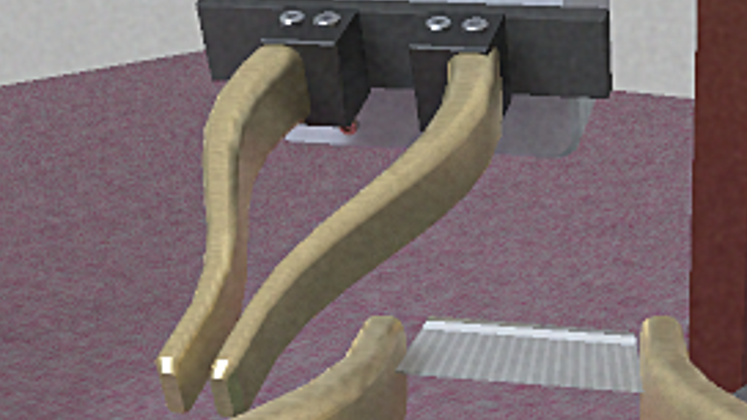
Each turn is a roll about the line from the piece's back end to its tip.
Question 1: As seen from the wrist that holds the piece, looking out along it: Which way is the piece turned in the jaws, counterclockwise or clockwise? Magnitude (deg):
Clockwise, 4 degrees
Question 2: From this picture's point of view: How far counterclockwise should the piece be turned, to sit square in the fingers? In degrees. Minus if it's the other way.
4
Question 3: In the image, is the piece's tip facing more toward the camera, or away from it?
Away
